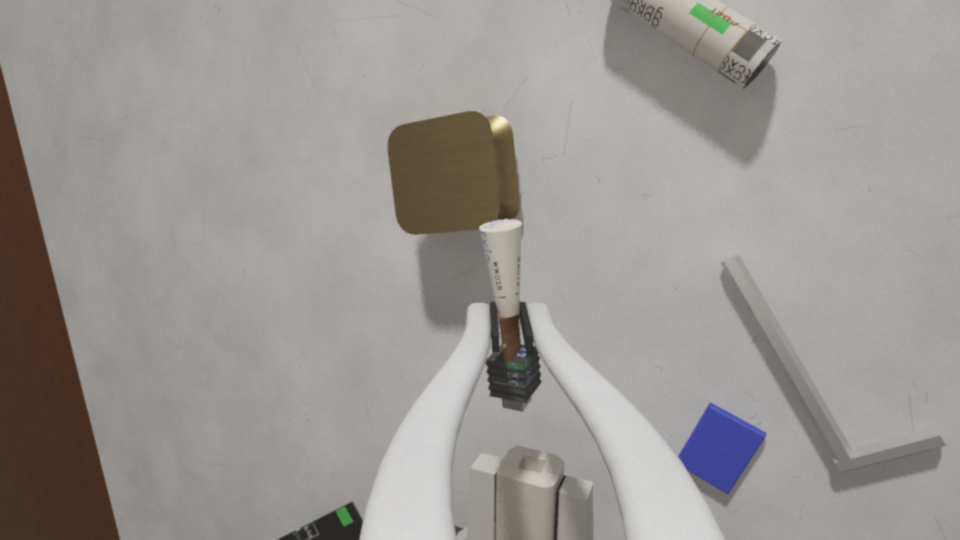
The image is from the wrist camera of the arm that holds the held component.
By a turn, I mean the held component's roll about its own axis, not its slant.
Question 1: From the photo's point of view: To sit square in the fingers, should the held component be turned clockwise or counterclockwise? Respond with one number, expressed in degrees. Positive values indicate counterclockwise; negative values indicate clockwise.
28
